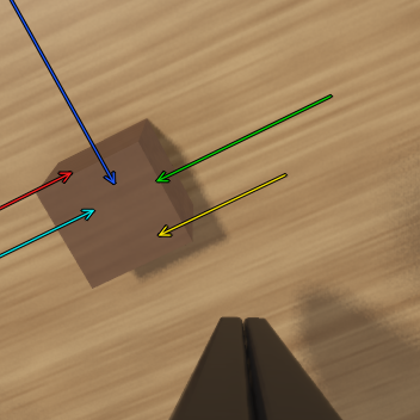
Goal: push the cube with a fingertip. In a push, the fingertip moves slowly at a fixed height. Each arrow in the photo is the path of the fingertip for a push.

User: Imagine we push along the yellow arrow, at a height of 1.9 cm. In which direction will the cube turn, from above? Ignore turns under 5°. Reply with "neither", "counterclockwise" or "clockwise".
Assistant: clockwise
